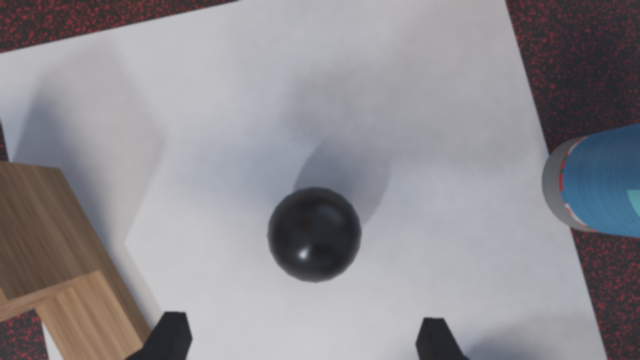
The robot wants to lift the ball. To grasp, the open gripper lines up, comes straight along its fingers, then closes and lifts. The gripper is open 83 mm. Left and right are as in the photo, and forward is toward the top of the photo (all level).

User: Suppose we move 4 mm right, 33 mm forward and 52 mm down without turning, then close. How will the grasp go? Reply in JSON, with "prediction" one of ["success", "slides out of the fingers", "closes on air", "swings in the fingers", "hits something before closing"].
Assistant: {"prediction": "success"}

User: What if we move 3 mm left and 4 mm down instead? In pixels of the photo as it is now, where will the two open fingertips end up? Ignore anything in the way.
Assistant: (184, 322) and (406, 327)

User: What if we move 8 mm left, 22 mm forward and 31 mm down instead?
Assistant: (198, 251) and (379, 256)
